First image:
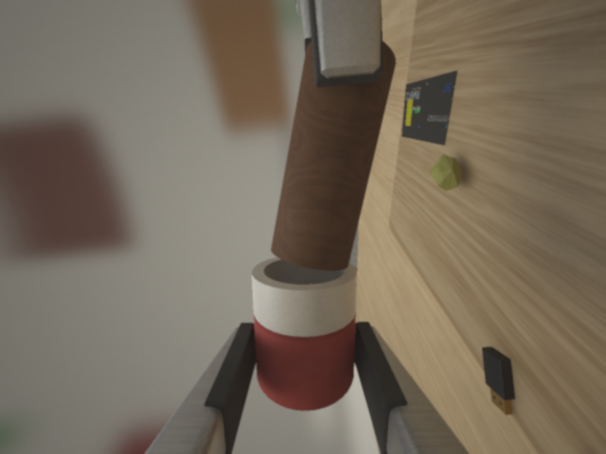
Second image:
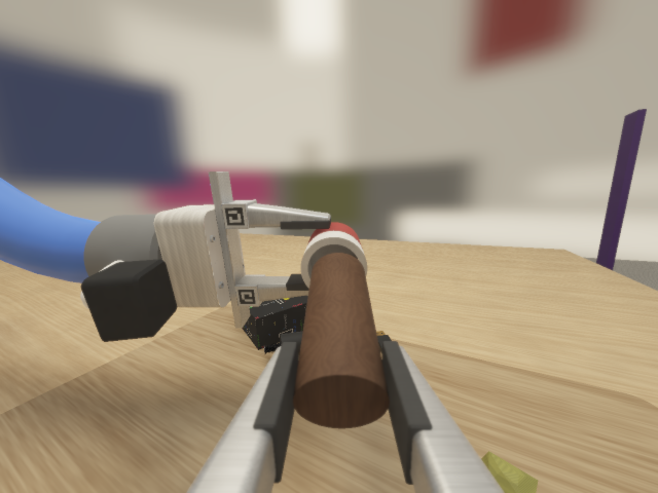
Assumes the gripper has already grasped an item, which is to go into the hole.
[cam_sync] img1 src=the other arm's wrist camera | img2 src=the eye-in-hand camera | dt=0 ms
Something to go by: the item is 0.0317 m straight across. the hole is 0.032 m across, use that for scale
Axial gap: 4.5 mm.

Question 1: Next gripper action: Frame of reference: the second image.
Tilt the item's tail end 12° to the near side, pivoting on its tip. Shift the item 2.5 mm left and 2.2 mm to the near side. Then guide it straight in.
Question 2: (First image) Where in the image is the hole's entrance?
[304, 268]
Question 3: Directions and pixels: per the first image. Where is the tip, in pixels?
[309, 255]
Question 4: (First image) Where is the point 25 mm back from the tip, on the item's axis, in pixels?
[322, 194]
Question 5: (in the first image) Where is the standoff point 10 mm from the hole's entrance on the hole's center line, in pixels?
[304, 243]
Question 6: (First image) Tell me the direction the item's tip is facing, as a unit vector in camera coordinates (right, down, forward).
[-0.19, 0.97, 0.15]
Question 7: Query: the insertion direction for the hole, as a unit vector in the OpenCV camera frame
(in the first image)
[0.01, 0.99, 0.15]
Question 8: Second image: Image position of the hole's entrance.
[333, 269]
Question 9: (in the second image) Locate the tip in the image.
[338, 275]
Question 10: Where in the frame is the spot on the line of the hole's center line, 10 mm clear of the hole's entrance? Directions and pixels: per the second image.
[333, 276]
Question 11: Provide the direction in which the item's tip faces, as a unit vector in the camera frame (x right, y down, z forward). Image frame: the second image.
[0.02, -0.48, 0.88]
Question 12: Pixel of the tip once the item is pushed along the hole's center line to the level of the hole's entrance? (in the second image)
[338, 272]
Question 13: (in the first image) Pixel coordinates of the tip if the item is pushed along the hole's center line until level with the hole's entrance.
[309, 266]
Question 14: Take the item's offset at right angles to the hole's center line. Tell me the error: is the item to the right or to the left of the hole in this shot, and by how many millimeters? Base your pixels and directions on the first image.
To the right, 2.2 millimeters
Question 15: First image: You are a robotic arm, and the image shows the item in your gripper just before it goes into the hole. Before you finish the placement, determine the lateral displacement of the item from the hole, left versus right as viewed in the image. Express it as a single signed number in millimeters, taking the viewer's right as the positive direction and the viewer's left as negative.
+2.2 mm
